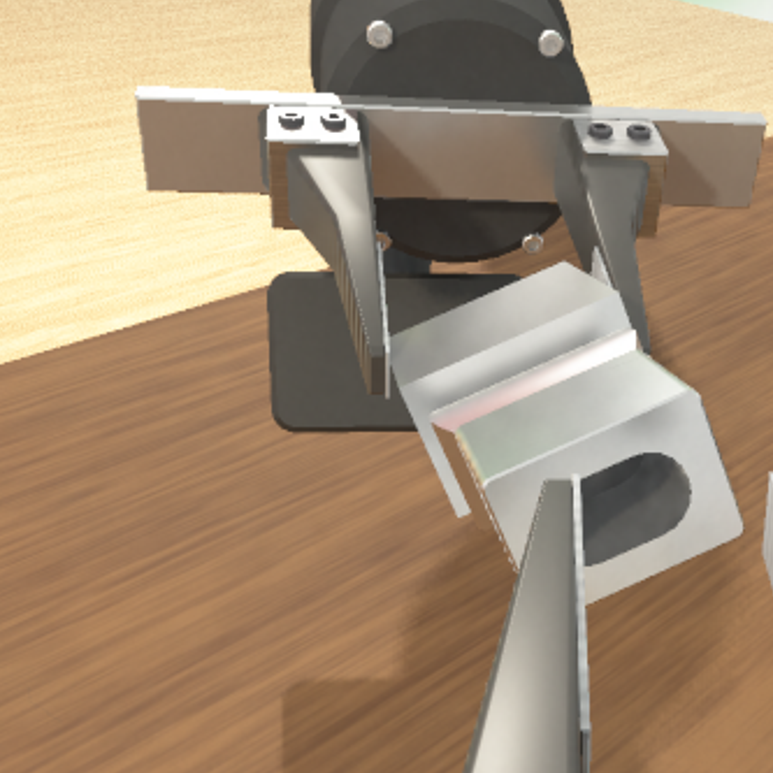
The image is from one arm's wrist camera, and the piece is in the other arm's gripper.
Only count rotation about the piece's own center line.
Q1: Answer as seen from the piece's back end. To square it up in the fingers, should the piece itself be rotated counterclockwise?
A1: Yes
